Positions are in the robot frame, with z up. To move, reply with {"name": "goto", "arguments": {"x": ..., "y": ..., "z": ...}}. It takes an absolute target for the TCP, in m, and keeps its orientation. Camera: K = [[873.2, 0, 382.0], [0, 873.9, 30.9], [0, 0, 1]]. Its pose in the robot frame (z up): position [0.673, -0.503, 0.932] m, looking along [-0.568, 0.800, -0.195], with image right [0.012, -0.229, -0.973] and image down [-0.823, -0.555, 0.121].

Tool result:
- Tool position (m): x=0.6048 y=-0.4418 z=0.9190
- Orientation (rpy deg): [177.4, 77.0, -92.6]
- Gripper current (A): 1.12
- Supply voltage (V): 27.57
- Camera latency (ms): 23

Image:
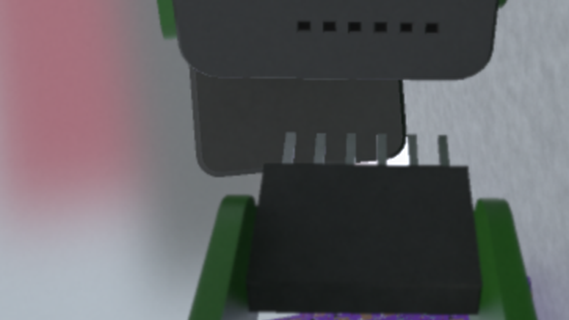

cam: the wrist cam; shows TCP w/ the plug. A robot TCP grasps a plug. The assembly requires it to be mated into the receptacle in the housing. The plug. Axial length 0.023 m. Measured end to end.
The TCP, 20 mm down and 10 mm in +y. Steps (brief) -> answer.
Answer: Now at x=0.6048 y=-0.4418 z=0.9190
Move by x=0.0000 y=0.0100 z=-0.0200
x: 0.6048 + 0.0000 = 0.6048
y: -0.4418 + 0.0100 = -0.4318
z: 0.9190 - 0.0200 = 0.8990
So: {"name": "goto", "arguments": {"x": 0.6048, "y": -0.4318, "z": 0.8990}}
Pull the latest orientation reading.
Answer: [177.4, 77.0, -92.6]
